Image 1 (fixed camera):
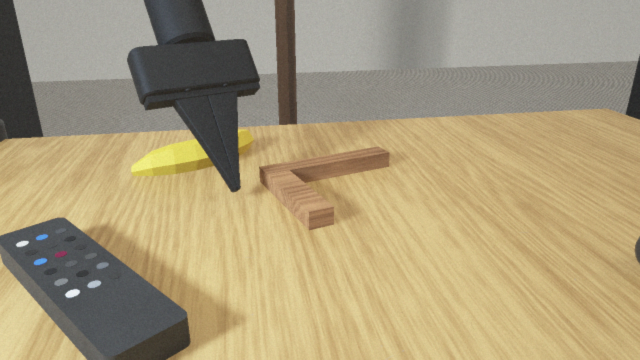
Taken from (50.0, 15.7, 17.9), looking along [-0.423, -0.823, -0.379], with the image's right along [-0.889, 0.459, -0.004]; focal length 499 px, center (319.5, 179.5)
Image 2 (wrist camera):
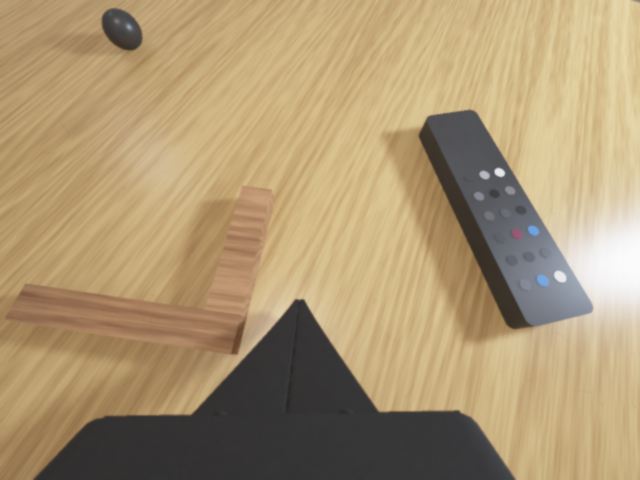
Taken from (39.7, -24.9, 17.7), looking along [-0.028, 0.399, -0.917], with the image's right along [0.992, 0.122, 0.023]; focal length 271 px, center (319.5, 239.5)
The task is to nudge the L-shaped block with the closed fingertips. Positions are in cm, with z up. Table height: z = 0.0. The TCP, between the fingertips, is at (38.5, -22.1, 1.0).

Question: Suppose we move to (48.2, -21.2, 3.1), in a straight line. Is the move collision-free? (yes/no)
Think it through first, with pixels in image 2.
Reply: Path of the gripper's tip: (299, 305) to (479, 303)
Height above the table: 1.0 cm to 3.1 cm
Nothing is in the way.
Answer: yes
